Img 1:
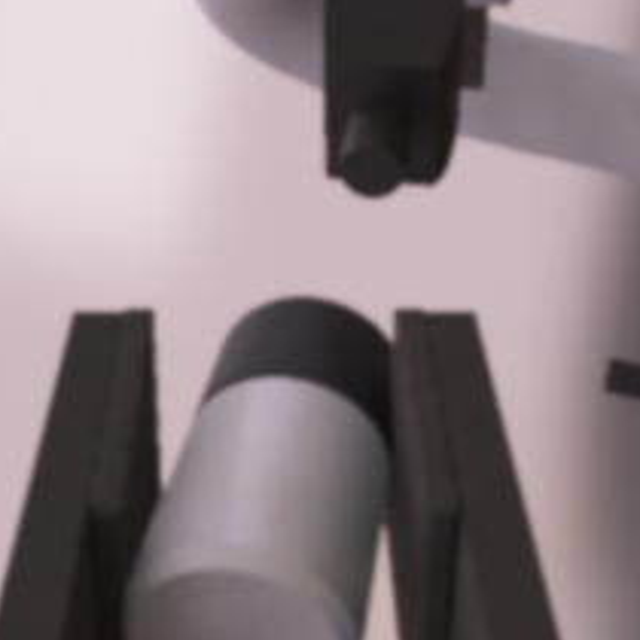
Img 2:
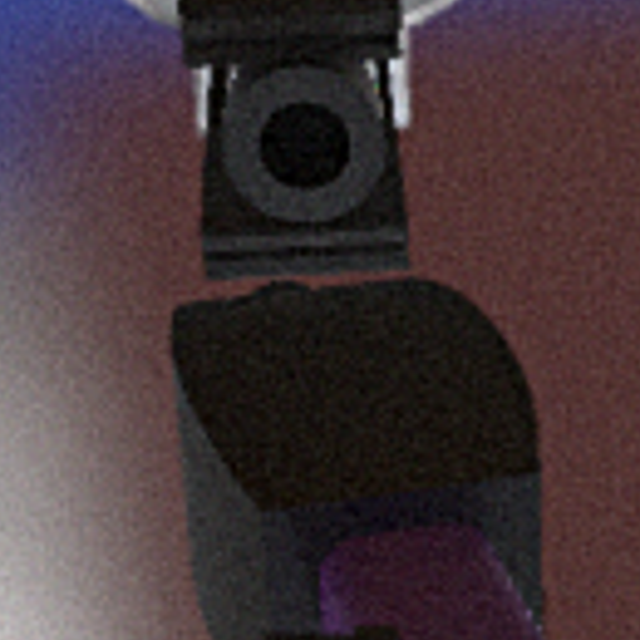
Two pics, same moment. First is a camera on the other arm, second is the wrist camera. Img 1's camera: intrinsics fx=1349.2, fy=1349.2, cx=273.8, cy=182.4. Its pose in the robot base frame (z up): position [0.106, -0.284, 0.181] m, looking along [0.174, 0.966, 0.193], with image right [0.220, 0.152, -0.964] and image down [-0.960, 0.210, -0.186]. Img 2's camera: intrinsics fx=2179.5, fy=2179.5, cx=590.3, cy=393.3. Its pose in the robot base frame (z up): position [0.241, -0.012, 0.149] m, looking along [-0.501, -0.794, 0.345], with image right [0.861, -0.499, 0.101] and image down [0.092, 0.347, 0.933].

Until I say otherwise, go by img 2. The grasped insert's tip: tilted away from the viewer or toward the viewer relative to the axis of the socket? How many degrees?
1° away
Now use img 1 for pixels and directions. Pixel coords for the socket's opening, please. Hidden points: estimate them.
(310, 377)
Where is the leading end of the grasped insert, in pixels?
(370, 172)
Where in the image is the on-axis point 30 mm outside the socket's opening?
(354, 215)
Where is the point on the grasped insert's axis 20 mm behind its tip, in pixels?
(390, 82)
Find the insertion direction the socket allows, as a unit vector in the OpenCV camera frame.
[-0.17, 0.42, -0.89]
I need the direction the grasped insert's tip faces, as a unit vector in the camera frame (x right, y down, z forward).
[-0.18, 0.57, -0.80]
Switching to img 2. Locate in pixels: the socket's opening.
(304, 145)
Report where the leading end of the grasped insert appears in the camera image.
(281, 324)
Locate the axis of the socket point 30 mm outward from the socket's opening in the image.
(307, 255)
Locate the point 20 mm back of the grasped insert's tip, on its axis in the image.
(330, 428)
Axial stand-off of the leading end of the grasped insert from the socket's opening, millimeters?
45.1 mm
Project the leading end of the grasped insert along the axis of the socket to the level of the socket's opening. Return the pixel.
(281, 146)
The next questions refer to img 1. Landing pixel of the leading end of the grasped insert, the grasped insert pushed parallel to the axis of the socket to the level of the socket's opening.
(310, 399)
